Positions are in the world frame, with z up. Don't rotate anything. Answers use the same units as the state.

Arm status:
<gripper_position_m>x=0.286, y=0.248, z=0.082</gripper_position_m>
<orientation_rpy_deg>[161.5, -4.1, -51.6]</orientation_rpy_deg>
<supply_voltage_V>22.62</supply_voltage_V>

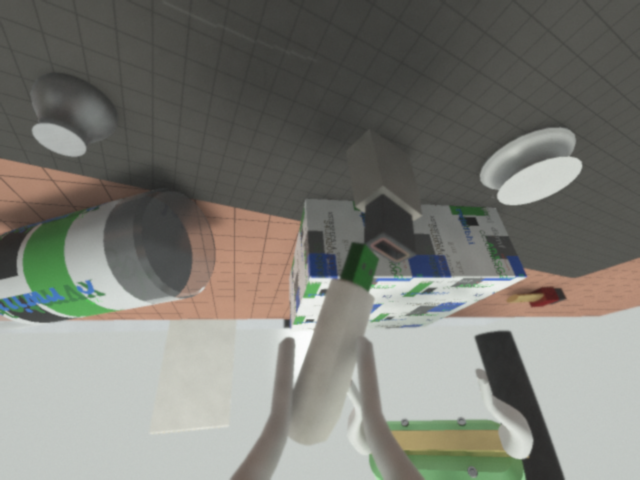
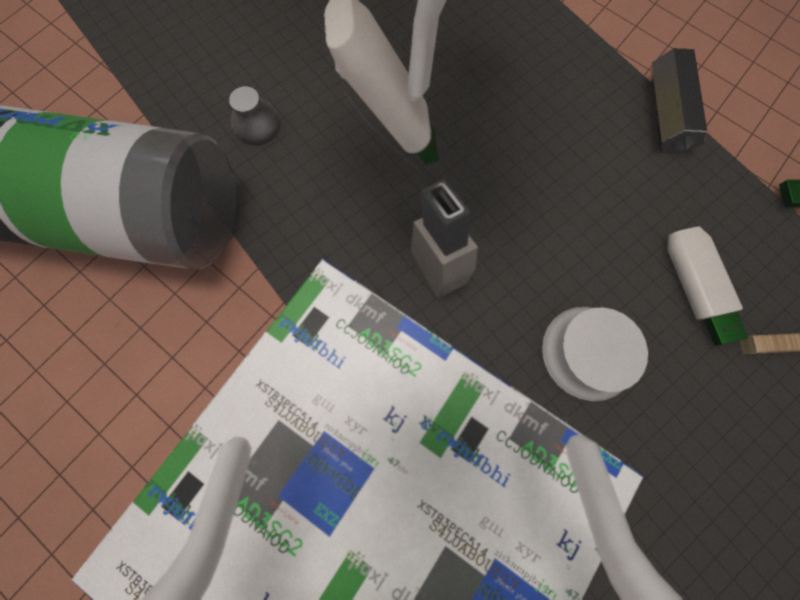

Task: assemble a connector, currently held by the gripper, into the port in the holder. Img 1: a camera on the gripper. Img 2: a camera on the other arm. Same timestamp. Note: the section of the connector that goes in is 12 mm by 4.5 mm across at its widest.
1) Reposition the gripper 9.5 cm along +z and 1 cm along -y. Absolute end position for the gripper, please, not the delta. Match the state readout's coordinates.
x=0.286, y=0.238, z=0.177
